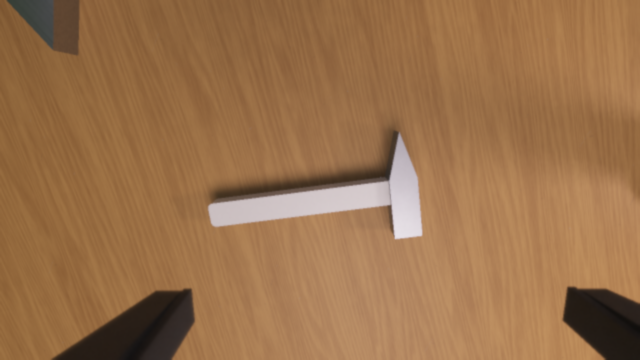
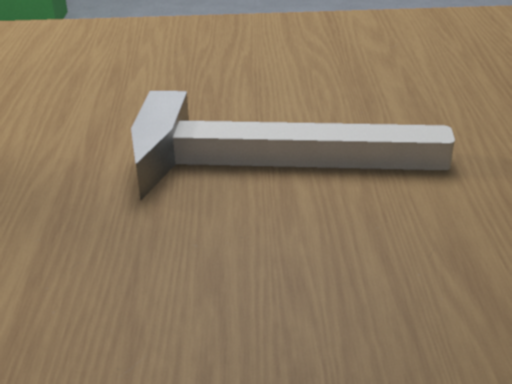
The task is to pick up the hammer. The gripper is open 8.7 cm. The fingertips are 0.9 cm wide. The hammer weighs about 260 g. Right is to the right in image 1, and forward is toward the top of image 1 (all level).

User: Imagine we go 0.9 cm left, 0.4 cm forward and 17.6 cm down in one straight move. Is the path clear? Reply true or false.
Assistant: true
